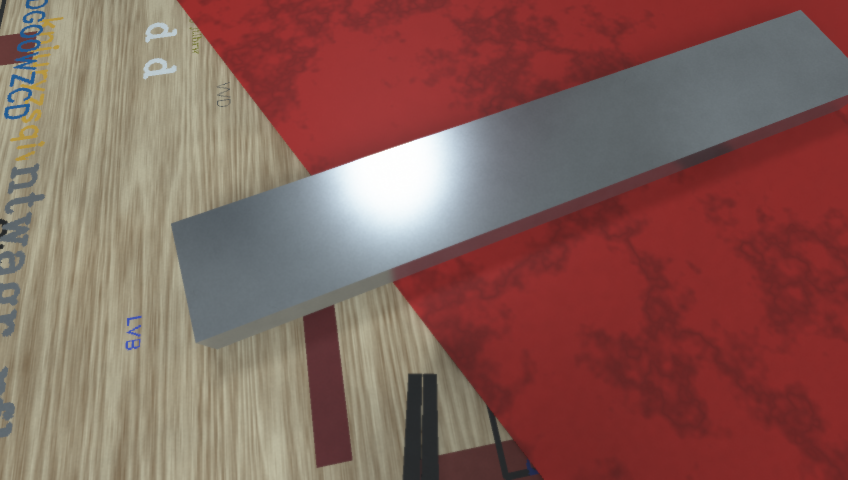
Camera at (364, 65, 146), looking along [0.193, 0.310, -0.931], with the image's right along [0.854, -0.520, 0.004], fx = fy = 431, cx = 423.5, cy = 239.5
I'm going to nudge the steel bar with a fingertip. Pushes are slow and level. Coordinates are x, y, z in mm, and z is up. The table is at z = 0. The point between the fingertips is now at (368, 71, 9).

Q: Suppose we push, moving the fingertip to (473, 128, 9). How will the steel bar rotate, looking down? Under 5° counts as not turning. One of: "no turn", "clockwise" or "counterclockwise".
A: no turn

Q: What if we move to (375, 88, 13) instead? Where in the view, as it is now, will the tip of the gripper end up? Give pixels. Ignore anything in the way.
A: (414, 321)

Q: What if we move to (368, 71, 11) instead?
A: (422, 385)
